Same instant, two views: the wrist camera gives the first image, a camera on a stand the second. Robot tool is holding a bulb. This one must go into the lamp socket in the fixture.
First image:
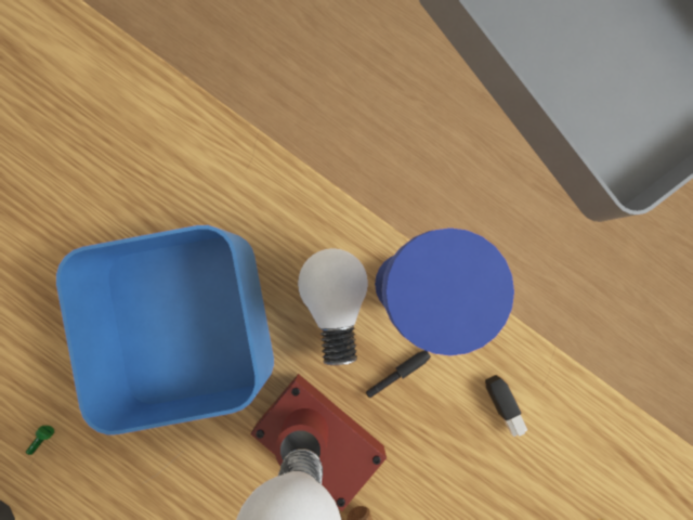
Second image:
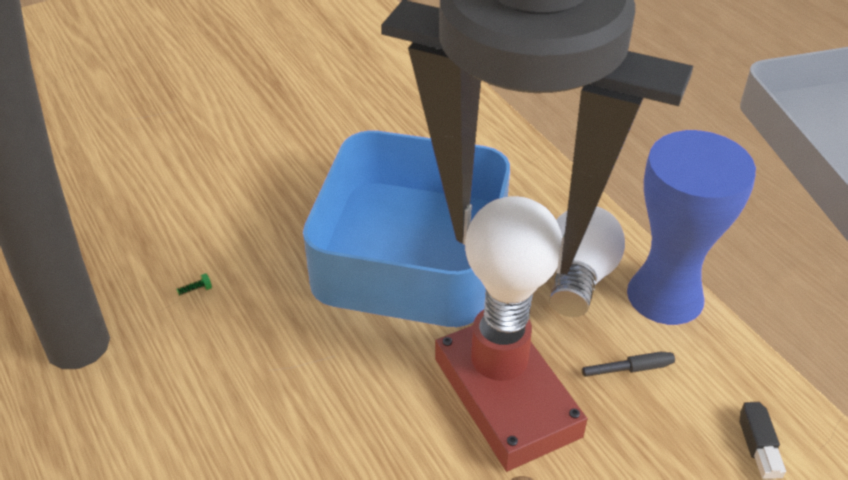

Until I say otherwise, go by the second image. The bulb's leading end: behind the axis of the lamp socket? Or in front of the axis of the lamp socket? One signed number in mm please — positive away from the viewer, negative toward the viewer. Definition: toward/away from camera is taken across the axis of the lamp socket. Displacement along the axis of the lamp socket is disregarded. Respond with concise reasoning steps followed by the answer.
The second image: leading end at (506, 315), lamp socket at (502, 327)
The first image: leading end at (301, 468), lamp socket at (300, 450)
Let g be the gap along the axis, d the offset away from the second image's camera, and s the offset to the right in the second image
s ≈ 1.6 mm
In the second image it looks 6.5 mm out along the axis: 0.64 g + 0.77 d = 6.5
In the first image it looks 9.4 mm out along the axis: 0.46 g - 0.77 d - 0.44 s = 9.4
Solving: g = 15.1 mm, d = -4.1 mm
Answer: -4.1

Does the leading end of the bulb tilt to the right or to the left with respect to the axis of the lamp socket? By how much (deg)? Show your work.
Leading end at (506, 315)
50 mm back along its center line: (512, 253)
If it were straight, that would be at (512, 253)
The difference has a component of 0.5 px to the right
At about 1.93 px/mm, that's 0.5 / 1.93 = 0.3 mm
Its rear end leans asin(0.3 / 50) = 0° that way
Answer: 0°

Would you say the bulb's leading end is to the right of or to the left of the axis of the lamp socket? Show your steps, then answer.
Leading end at (506, 315), lamp socket at (502, 327)
Gap along the axis ≈ 15.0 mm
Pushed straight in, it lands at (504, 332)
Its miss has a component of 2.8 px to the right
Scale that way ≈ 1.76 px/mm
Offset = 2.8 / 1.76 = 1.6 mm
Answer: Right
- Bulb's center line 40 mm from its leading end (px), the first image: (292, 512)
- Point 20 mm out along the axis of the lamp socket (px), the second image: (504, 304)
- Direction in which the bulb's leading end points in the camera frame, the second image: [0.00, 0.71, 0.71]
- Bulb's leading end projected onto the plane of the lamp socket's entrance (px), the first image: (304, 456)

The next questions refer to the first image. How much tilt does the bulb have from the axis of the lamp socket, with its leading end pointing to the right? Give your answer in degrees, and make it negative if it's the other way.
0
